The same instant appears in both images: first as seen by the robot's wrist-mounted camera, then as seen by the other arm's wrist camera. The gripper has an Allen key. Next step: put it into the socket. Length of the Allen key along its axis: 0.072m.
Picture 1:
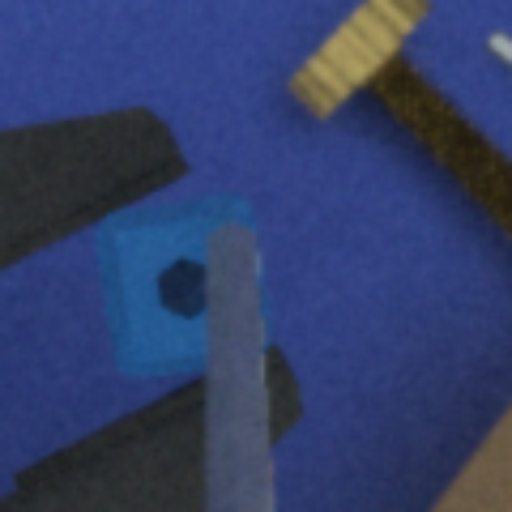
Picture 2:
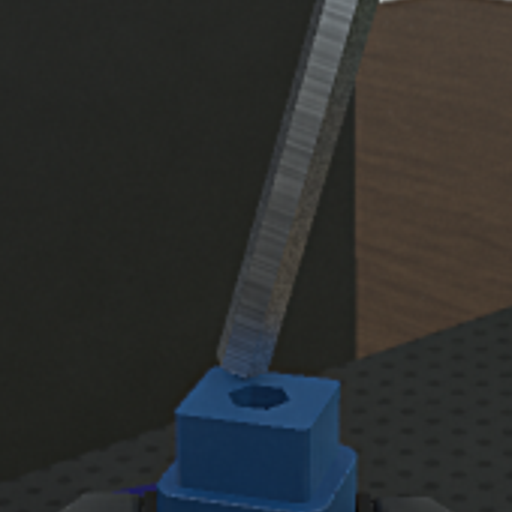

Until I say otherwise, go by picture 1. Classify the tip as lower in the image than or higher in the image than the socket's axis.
Higher
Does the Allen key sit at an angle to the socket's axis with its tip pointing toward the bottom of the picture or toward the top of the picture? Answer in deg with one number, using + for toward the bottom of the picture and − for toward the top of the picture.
-16
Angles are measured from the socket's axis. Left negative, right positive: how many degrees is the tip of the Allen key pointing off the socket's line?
2°
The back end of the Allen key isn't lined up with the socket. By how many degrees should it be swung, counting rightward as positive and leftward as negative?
+2°
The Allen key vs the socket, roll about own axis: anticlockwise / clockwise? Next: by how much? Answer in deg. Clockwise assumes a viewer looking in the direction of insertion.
2° clockwise
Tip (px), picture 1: (232, 246)
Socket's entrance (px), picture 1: (186, 288)
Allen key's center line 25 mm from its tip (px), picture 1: (235, 354)
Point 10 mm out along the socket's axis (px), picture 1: (190, 291)
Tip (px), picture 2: (240, 365)
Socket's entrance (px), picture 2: (258, 396)
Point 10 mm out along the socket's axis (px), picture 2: (259, 271)
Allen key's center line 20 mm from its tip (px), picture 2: (308, 135)
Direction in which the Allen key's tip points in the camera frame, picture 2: [-0.21, 0.79, 0.58]
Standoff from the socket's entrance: 0.7 mm
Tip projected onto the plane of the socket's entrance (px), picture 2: (240, 373)
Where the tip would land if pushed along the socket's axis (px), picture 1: (231, 246)
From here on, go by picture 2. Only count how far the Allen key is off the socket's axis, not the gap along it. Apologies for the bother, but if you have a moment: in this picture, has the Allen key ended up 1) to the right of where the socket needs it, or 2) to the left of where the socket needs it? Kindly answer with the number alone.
2
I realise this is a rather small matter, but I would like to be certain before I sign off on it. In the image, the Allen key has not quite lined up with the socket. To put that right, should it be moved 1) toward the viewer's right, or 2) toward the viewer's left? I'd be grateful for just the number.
1
